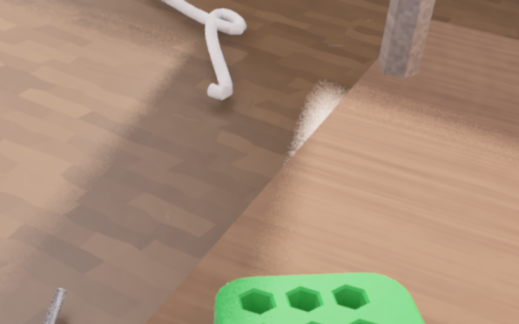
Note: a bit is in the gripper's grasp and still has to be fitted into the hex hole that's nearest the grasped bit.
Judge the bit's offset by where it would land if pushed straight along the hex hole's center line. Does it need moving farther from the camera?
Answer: Yes.
